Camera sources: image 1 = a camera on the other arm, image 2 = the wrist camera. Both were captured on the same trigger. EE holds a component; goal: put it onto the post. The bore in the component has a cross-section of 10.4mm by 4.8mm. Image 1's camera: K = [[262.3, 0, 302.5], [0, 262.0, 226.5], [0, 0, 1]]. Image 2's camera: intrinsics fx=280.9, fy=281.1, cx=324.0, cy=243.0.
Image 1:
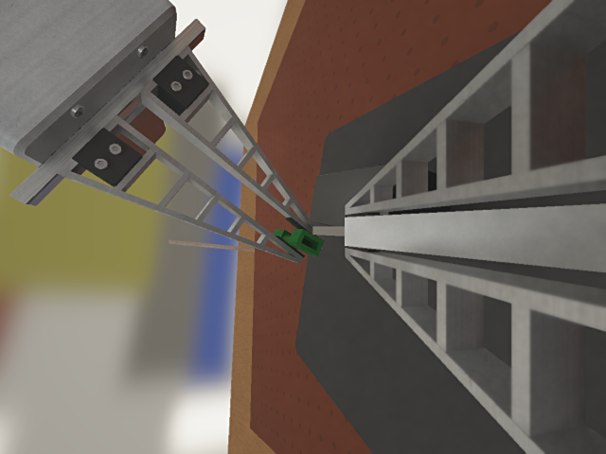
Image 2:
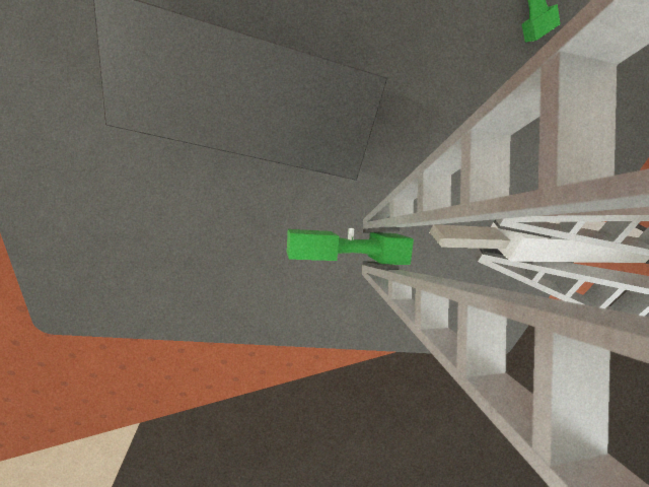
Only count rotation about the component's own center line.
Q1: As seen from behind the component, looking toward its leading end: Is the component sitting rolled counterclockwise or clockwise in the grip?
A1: Clockwise

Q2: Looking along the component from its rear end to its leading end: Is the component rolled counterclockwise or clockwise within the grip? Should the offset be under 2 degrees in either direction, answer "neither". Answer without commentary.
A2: Clockwise

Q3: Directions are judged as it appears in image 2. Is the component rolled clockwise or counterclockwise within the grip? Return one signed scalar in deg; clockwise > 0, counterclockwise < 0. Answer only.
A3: 8.8

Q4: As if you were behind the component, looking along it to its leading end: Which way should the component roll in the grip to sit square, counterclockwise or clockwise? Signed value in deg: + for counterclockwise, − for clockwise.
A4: 8.8
